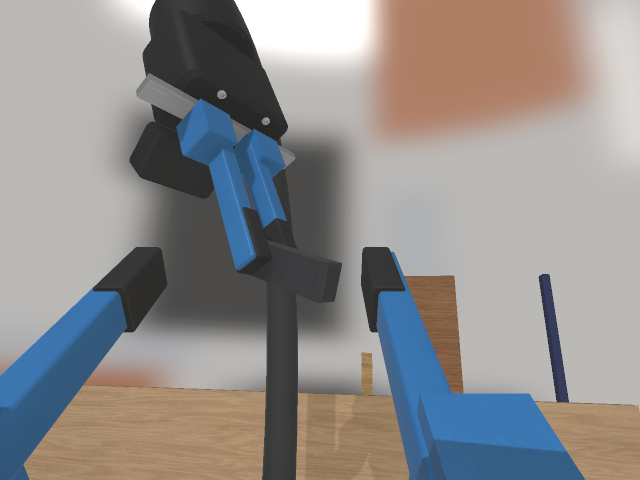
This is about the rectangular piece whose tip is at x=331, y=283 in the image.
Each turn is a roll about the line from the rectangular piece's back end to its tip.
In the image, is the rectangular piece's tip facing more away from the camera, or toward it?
toward
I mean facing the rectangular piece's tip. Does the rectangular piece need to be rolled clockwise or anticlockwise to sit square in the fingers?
clockwise
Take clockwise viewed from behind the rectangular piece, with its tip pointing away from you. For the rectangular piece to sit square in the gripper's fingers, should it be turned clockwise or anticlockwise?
anticlockwise
